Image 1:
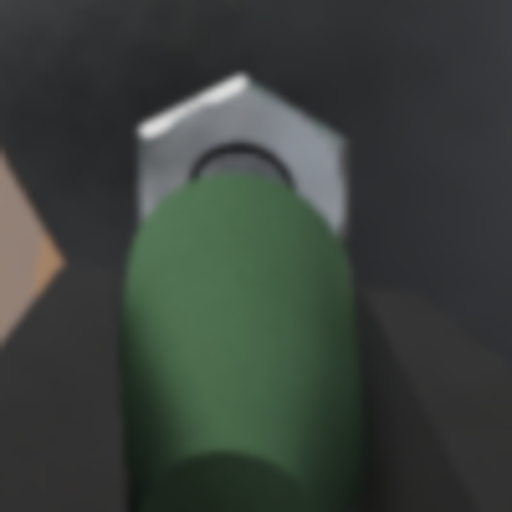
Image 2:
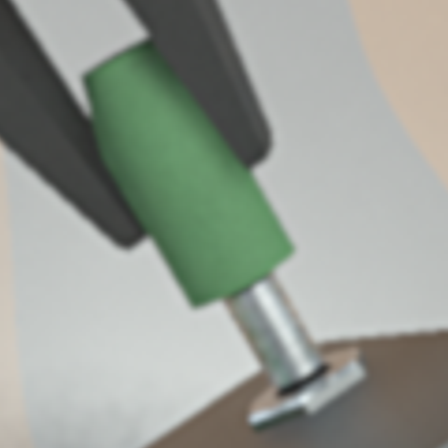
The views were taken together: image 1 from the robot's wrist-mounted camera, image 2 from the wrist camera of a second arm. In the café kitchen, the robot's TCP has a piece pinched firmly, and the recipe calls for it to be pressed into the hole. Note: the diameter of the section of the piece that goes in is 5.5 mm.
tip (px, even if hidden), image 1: (242, 193)
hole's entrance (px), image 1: (241, 193)
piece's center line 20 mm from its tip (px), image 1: (236, 365)
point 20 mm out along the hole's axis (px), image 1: (236, 365)
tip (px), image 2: (302, 380)
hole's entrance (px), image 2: (303, 381)
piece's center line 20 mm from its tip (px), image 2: (193, 192)
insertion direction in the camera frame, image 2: [0.47, 0.82, 0.33]
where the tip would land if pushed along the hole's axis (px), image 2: (302, 381)
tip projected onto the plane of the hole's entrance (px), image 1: (242, 192)
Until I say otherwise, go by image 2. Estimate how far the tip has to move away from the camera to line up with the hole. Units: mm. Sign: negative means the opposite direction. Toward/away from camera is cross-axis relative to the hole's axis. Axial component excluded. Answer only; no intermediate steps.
0.1
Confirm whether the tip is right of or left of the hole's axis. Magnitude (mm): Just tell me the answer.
0.0 mm
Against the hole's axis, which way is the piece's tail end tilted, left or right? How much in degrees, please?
0.0°
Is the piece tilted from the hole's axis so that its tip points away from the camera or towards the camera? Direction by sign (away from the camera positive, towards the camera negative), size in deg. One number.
0.0
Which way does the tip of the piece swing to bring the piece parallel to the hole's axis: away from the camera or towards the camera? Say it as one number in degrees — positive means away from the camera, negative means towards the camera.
0.0
